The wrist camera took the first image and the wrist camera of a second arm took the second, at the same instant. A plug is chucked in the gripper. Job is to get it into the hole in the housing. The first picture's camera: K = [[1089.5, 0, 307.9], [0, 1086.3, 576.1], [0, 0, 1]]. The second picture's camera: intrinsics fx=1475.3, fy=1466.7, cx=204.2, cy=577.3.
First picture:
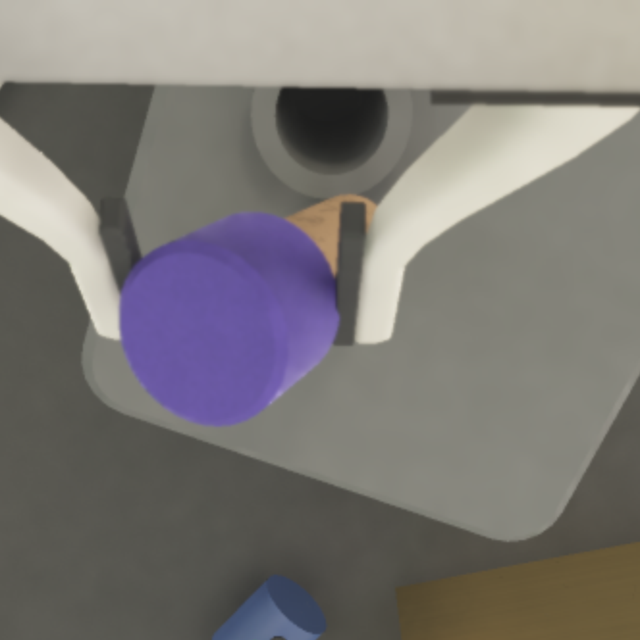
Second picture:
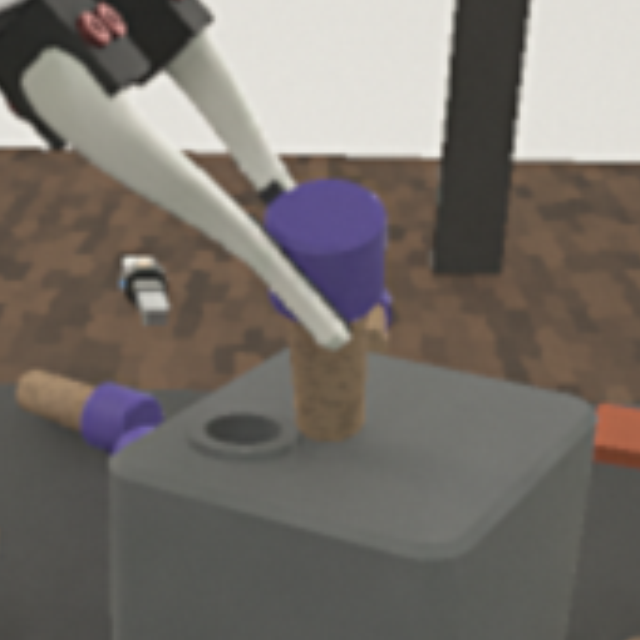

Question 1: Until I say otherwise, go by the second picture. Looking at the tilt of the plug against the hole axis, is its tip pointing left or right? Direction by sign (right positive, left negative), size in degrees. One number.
+4
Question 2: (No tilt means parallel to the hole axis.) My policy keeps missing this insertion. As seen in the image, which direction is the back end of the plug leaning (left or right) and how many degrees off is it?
Left, 4 degrees
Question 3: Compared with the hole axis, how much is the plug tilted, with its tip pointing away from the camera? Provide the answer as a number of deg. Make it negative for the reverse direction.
+21
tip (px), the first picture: x=350, y=243
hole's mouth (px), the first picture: x=331, y=116
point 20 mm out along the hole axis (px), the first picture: x=334, y=143
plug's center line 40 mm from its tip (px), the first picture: x=220, y=324
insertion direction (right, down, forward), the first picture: [0.00, -0.52, 0.86]
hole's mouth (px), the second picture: x=243, y=428
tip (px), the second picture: x=330, y=418
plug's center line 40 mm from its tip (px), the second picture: x=325, y=239
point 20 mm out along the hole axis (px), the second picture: x=245, y=325
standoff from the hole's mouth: 0.002 m
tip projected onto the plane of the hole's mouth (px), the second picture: x=329, y=430
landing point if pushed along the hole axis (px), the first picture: x=349, y=238
